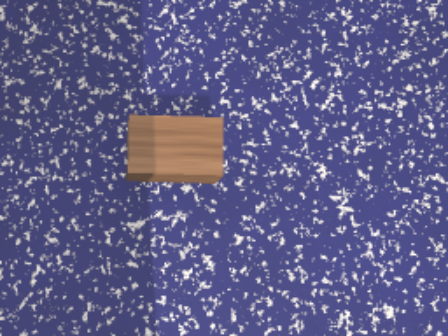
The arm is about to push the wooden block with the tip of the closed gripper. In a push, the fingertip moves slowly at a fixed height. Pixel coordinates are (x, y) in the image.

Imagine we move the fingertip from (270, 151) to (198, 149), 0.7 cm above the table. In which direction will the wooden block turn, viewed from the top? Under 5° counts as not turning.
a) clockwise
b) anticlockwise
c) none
c
